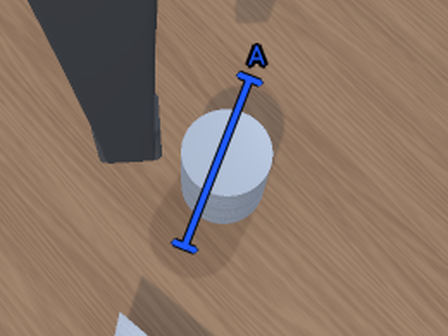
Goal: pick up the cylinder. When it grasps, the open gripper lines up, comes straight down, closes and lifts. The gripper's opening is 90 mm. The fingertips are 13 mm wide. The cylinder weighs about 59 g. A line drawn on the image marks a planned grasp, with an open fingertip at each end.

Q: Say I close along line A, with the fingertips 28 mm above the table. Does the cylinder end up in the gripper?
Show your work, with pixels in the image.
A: Open fingertips: (184, 246) and (249, 78)
Way in: clear.
The fingers overlap it by 20 mm from their tips.
Width at the pads: 41 mm
Once gripped, the pads press on it head-on.
Weight: about 59 g
Center of mass: (224, 168), 4 mm horizontally from the middle of where it's gripped
The pads can hold that.
Answer: Yes
